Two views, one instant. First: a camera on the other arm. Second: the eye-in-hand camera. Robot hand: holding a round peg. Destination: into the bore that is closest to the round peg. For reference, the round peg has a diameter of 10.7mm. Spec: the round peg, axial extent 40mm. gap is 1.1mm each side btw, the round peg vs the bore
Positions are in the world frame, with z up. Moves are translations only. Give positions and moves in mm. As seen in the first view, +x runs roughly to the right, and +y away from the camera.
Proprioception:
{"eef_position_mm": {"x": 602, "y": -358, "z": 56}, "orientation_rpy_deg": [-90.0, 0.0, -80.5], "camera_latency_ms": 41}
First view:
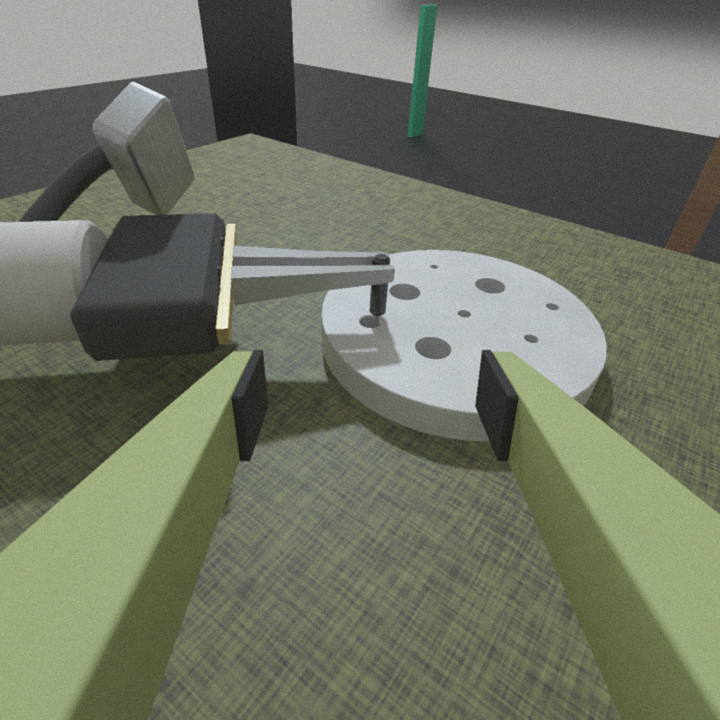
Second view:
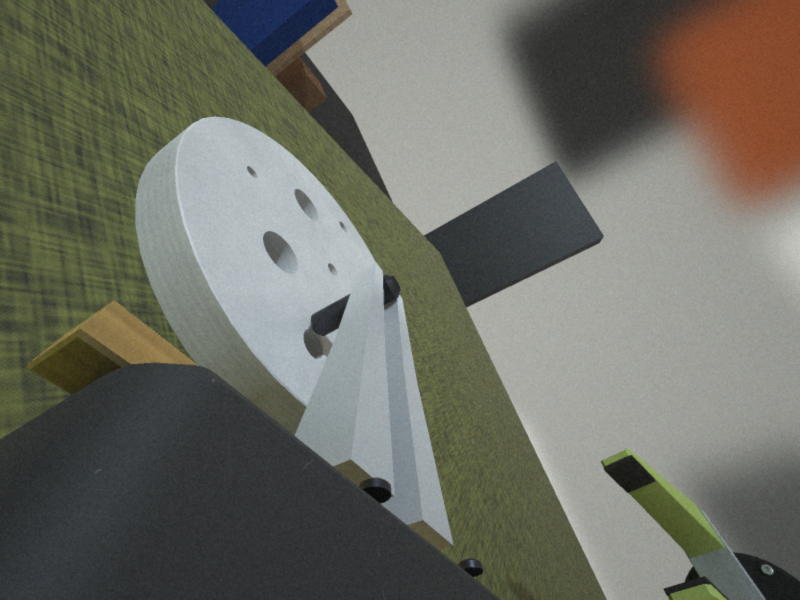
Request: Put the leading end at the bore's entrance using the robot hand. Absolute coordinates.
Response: {"x": 597, "y": -363, "z": 53}
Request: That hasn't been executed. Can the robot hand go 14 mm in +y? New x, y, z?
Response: {"x": 602, "y": -344, "z": 56}
